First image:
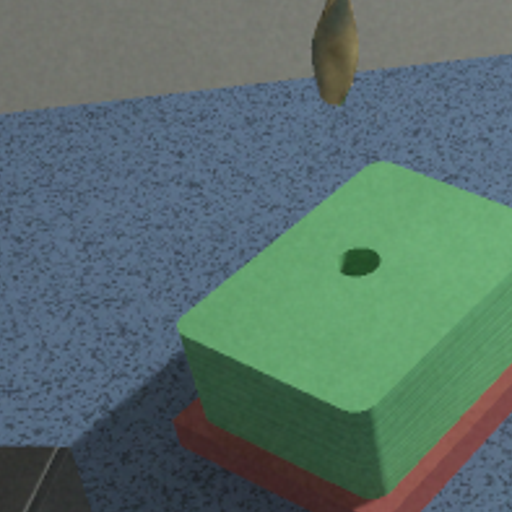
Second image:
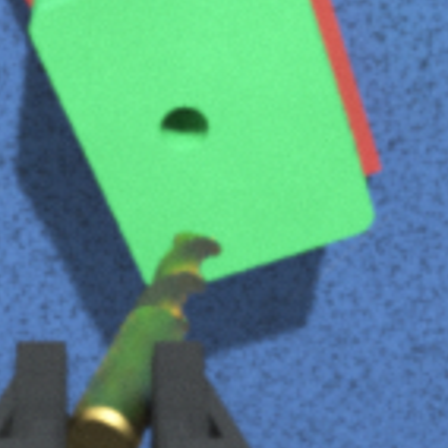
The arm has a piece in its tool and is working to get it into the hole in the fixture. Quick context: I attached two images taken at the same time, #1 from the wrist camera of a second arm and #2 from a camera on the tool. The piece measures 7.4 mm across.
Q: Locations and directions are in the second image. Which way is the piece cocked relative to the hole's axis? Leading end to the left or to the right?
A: right
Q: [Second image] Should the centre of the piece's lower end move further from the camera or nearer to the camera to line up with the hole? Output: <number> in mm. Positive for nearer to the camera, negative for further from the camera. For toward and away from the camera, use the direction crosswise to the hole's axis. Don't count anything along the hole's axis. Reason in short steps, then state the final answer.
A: The second image: leading end at (197, 244), hole at (184, 128)
The first image: leading end at (331, 100), hole at (358, 262)
Let g be the gap along the axis, d the offset away from the second image's camera, and s the offset to the right in the second image
s ≈ 0.6 mm
In the second image it looks 17.0 mm out along the axis: 0.5 g + 0.86 d = 17.0
In the first image it looks 25.9 mm out along the axis: 0.79 g - 0.31 d - 0.53 s = 25.9
Solving: g = 33.3 mm, d = 0.4 mm
Answer: 0.4
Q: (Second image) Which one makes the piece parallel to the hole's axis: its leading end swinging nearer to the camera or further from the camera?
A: nearer
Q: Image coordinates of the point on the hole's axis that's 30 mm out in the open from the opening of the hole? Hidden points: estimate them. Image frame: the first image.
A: (333, 116)
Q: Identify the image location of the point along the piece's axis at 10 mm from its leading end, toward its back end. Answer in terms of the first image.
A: (336, 35)
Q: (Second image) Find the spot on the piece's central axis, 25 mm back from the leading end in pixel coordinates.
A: (174, 292)
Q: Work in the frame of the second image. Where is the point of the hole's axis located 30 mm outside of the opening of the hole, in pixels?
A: (192, 231)
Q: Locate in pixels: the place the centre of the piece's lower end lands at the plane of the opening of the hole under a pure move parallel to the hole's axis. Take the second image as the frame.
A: (188, 128)
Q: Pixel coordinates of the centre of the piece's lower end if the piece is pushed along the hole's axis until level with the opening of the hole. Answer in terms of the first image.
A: (359, 264)
